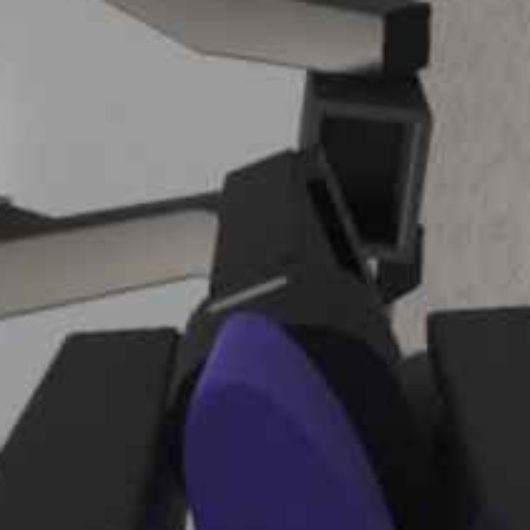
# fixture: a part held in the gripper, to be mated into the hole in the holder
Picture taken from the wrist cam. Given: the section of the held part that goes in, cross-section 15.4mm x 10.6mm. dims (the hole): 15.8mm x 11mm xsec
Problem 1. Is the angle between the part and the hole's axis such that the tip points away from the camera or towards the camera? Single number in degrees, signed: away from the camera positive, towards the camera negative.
5
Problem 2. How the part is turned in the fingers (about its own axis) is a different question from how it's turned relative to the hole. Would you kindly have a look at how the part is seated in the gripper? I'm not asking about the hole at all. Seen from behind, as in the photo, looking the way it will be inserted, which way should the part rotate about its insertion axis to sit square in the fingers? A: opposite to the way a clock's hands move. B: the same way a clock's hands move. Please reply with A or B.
B
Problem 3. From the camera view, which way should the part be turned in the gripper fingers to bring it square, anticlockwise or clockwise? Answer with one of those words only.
clockwise
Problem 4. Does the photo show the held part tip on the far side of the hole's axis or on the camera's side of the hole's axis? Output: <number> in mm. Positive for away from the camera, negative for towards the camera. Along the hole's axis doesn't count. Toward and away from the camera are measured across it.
-5
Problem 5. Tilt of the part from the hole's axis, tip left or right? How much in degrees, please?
left, 1 degree
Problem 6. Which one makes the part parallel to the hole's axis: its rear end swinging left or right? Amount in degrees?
left, 1 degree
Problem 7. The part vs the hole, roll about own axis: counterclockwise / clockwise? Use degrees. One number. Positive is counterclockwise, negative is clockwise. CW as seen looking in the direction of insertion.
29
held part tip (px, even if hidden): [299, 225]
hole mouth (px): [362, 182]
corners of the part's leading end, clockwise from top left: [227, 180], [318, 144], [370, 270], [281, 305]
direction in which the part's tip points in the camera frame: [0.03, -0.15, 0.99]
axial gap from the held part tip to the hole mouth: 25 mm
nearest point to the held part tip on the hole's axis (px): [374, 265]
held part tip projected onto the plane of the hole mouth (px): [298, 148]
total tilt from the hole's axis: 5 degrees
